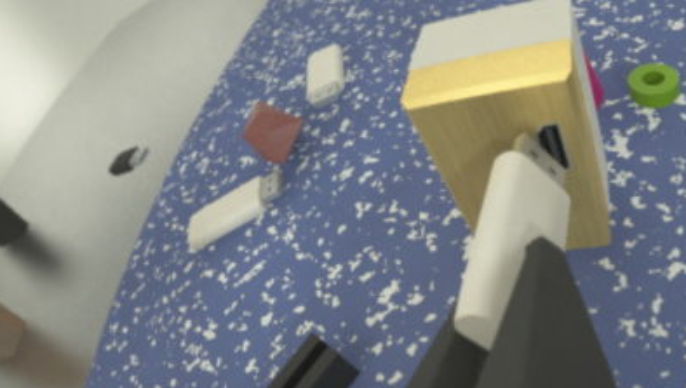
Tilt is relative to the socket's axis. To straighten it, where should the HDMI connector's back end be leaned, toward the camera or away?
It should be leaned away from the camera.
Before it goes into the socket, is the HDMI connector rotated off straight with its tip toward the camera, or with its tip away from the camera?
It's rotated with its tip away from the camera.
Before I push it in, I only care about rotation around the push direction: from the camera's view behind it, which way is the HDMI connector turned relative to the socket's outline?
Counterclockwise
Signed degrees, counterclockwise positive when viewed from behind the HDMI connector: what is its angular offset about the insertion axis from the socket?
+30
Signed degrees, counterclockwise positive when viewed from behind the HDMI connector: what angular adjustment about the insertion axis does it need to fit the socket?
-30
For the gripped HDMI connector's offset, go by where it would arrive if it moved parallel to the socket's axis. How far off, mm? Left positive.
3.4 mm
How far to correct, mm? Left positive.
-3.4 mm
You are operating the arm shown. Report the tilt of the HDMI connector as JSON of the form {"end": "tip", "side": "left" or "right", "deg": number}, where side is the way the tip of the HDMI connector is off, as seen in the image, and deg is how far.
{"end": "tip", "side": "right", "deg": 5}
